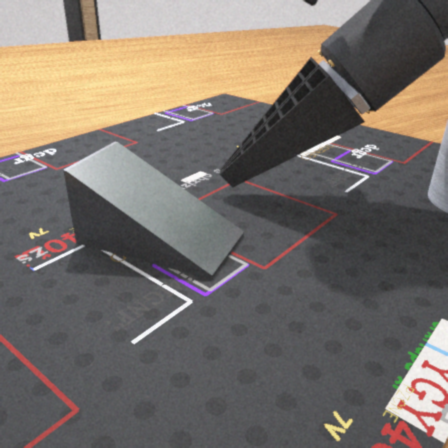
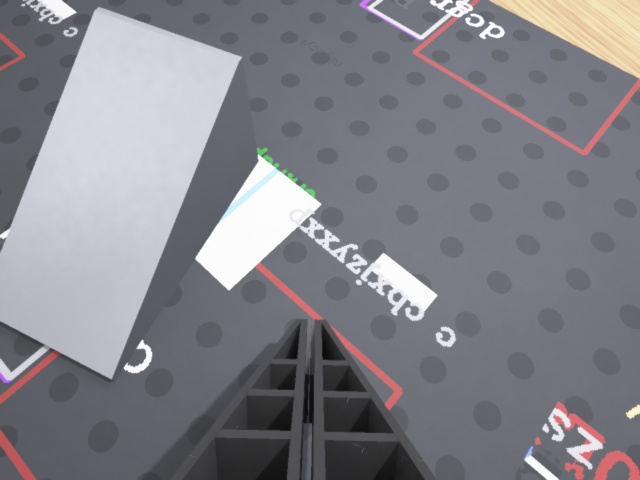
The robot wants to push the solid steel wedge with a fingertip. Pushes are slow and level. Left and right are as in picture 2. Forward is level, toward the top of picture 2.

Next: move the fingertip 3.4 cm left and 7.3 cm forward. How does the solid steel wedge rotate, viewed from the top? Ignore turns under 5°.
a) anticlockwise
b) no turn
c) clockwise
a

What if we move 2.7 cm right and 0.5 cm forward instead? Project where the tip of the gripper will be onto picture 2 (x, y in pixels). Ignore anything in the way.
(400, 324)

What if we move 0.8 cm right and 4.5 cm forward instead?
(335, 209)

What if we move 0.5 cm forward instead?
(310, 323)
